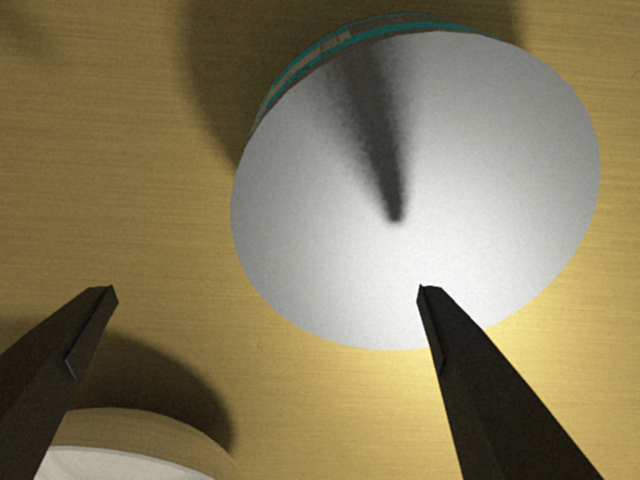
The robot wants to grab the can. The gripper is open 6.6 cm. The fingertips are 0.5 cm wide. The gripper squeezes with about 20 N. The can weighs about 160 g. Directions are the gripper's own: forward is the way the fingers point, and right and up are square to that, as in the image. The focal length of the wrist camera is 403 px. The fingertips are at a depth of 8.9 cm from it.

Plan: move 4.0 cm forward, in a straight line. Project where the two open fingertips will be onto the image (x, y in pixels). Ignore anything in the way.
(170, 202) and (388, 202)

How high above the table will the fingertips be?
0.8 cm

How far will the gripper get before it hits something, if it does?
About 1.3 cm
